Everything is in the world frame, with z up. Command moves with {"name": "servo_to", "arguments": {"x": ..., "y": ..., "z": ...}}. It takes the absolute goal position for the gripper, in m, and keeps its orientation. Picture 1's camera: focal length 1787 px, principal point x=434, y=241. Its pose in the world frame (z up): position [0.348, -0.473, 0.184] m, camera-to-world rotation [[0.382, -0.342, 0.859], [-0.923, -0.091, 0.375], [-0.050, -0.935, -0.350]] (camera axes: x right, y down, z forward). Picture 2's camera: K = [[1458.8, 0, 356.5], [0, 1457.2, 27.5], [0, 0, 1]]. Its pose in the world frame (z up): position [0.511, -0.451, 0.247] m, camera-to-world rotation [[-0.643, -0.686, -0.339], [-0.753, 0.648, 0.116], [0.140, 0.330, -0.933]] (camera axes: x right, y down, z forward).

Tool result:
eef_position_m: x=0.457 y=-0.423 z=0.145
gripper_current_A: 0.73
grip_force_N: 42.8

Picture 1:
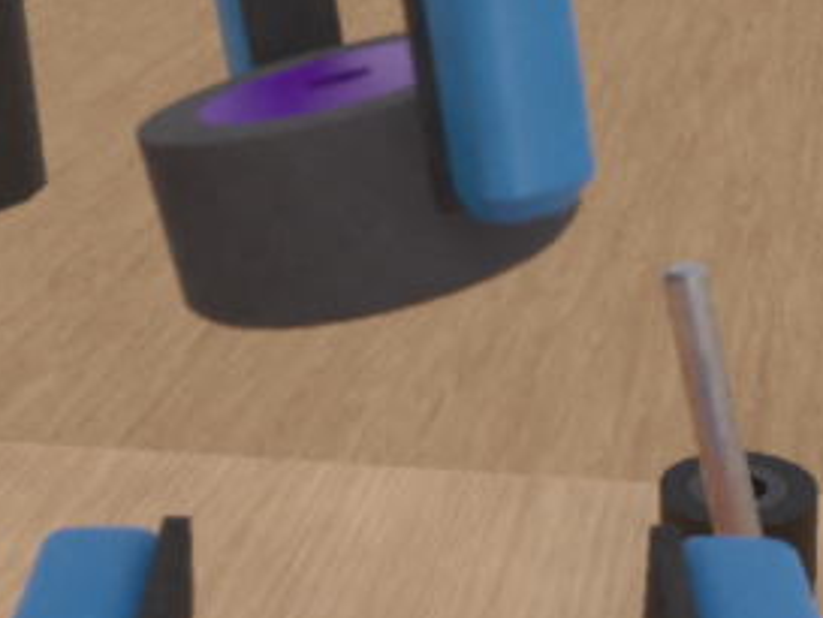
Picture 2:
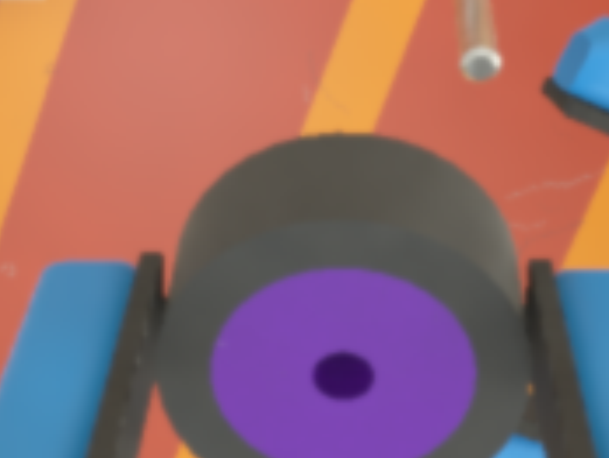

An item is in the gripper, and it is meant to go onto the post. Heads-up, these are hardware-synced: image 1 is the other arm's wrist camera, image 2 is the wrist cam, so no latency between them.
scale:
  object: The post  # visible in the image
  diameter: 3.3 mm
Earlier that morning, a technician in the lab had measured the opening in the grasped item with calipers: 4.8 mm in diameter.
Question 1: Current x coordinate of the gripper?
0.457
